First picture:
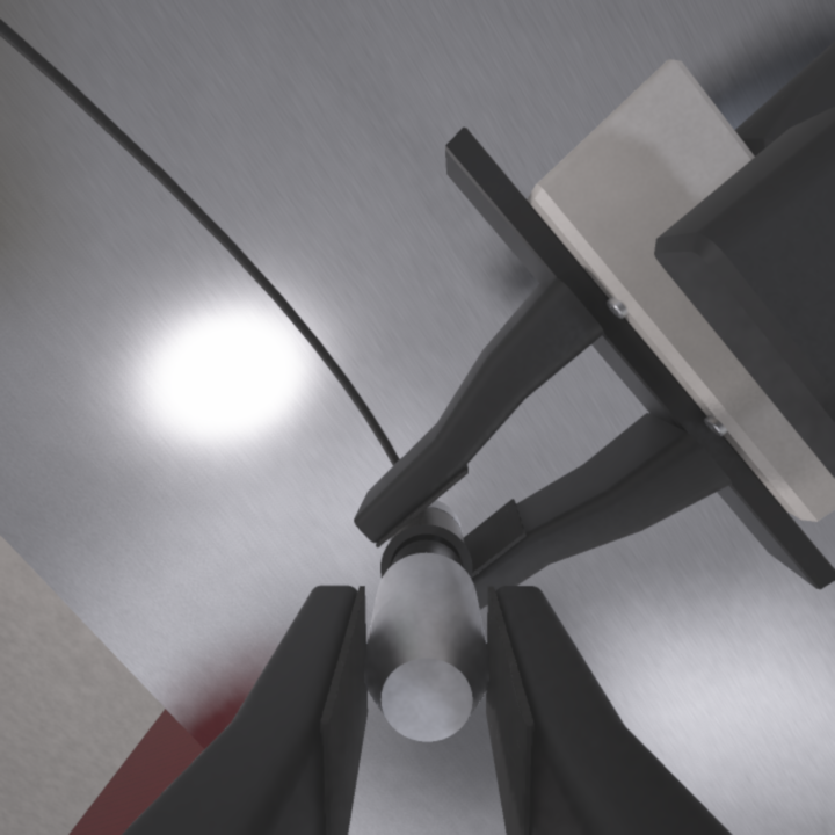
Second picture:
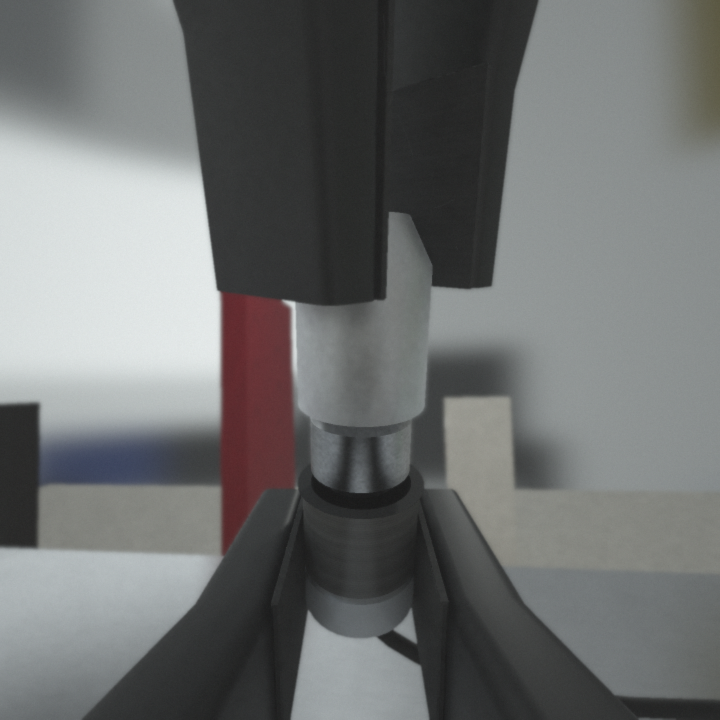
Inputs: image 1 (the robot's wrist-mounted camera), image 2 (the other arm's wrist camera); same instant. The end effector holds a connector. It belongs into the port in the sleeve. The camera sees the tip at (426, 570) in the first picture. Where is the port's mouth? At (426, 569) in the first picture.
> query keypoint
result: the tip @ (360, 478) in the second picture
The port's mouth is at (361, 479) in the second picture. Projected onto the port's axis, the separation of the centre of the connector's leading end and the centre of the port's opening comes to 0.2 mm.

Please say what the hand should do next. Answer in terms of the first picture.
It's lined up and straight, so push it straight in.

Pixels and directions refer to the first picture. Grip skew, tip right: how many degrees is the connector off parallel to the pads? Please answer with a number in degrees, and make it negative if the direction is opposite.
0
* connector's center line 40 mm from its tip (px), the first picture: (426, 688)
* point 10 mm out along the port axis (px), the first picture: (426, 589)
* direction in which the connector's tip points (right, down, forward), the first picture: [0.02, -0.13, 0.99]
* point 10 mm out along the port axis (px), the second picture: (361, 425)
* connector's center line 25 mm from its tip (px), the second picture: (362, 334)
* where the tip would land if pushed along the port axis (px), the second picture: (360, 479)
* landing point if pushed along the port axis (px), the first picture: (426, 569)
